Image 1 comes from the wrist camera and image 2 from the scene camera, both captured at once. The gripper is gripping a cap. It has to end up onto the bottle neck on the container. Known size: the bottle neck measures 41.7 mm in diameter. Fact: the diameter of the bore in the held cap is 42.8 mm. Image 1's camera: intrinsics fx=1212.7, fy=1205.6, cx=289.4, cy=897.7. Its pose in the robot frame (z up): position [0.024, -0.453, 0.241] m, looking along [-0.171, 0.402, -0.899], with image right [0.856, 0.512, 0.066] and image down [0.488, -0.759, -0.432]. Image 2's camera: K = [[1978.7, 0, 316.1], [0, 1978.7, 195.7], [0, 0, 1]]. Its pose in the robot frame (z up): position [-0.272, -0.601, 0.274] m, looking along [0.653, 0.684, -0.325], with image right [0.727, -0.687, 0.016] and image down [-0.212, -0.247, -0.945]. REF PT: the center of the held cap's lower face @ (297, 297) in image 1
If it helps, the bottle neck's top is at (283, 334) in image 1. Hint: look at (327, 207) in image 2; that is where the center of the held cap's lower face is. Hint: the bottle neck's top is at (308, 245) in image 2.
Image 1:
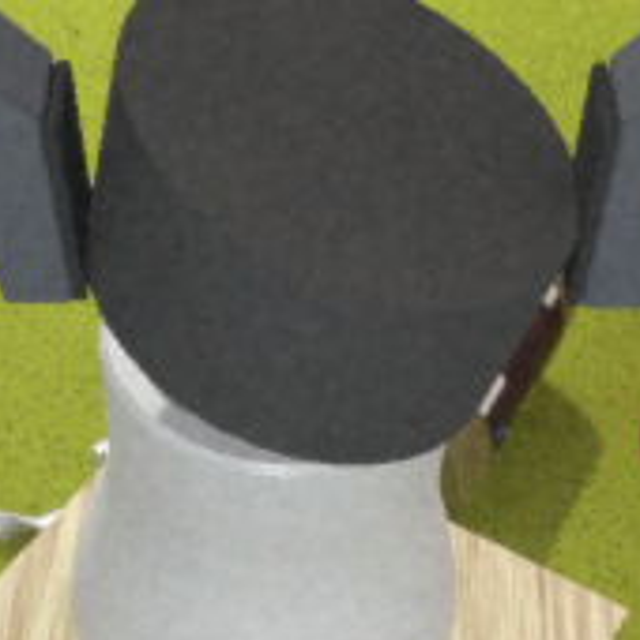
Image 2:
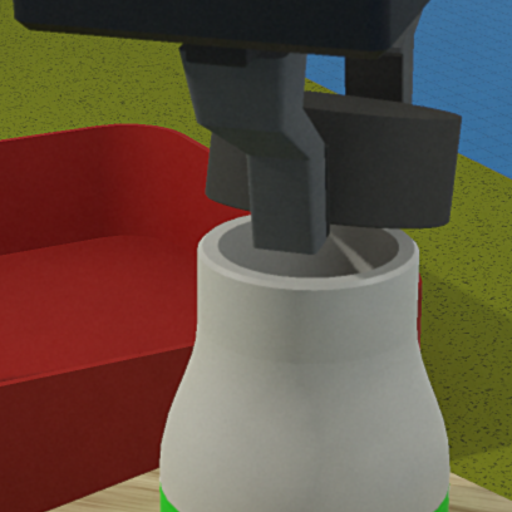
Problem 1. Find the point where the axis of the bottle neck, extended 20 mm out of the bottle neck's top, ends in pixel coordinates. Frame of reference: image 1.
(296, 163)

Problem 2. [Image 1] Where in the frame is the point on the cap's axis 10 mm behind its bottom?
(327, 216)

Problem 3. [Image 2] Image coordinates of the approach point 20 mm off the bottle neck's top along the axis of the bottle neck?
(310, 143)

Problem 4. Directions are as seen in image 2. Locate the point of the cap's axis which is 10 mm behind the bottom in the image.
(333, 154)

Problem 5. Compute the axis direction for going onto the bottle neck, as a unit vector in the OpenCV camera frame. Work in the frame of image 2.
[-0.02, 0.95, 0.33]

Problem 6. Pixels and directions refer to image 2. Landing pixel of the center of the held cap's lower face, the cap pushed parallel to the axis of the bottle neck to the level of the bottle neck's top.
(326, 244)

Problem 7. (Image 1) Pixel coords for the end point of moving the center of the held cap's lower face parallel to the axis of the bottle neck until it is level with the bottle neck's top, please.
(293, 354)

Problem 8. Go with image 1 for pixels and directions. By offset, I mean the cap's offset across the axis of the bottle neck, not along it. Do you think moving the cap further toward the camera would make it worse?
Yes

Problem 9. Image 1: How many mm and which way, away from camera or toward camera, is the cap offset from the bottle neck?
3.1 mm toward the camera.

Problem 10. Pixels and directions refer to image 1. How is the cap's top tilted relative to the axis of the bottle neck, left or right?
right

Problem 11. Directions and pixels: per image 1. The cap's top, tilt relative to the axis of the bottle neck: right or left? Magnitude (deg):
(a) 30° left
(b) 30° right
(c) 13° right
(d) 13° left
c

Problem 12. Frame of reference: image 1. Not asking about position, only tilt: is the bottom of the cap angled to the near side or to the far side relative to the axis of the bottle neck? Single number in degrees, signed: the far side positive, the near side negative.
1
